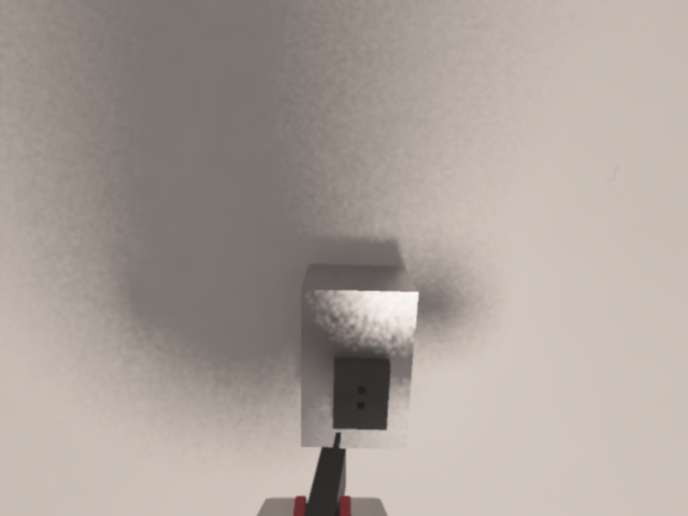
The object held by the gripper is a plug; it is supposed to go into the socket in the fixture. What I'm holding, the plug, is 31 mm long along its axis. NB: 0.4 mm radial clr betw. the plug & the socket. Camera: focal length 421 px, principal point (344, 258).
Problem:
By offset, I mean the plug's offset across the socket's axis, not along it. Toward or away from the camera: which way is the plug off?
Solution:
Away from the camera
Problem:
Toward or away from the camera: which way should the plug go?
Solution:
Toward the camera
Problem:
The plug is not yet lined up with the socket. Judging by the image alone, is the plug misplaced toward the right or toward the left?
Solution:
Toward the left
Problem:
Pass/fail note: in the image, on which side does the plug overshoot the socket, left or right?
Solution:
Left
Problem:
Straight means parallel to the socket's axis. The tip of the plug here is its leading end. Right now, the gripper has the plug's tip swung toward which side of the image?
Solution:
Right
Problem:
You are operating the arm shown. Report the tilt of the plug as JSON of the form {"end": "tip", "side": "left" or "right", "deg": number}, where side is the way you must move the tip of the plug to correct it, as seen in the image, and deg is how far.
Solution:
{"end": "tip", "side": "left", "deg": 7}
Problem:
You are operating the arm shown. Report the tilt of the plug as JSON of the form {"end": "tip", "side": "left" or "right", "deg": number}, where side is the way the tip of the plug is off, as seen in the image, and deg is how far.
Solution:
{"end": "tip", "side": "right", "deg": 7}
